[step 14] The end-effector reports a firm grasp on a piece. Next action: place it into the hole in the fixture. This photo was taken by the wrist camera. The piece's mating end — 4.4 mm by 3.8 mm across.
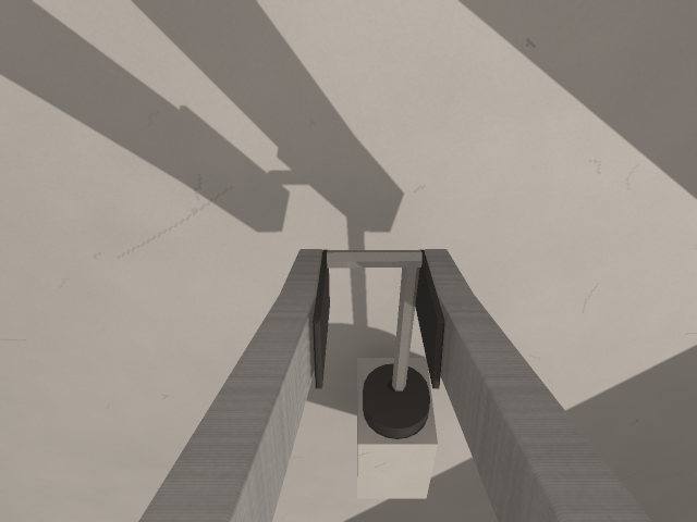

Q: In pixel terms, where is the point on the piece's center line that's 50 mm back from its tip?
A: (409, 282)
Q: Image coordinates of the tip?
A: (398, 386)
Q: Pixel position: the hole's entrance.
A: (395, 384)
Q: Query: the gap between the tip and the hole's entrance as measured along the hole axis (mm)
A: 2.9 mm
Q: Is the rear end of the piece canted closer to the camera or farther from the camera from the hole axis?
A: closer
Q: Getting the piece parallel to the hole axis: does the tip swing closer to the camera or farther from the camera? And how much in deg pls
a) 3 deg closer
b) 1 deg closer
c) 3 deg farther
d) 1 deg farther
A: a
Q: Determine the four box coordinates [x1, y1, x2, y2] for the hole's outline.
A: [387, 378, 403, 390]
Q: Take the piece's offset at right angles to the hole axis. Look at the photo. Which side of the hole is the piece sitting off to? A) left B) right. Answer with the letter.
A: B
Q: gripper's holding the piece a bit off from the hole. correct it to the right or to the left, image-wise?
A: to the left
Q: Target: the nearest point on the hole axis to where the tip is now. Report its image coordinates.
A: (395, 379)
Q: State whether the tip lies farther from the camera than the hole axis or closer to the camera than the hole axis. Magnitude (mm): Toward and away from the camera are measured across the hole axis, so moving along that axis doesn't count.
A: closer, 2.5 mm
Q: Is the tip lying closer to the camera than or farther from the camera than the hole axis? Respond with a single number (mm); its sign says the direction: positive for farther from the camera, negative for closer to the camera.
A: -2.5
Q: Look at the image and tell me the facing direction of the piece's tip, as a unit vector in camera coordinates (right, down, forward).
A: [0.00, 0.71, 0.70]
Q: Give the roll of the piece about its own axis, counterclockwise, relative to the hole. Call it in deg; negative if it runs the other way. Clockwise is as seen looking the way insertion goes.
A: 0
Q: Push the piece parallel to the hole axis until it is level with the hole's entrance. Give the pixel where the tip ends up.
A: (398, 391)
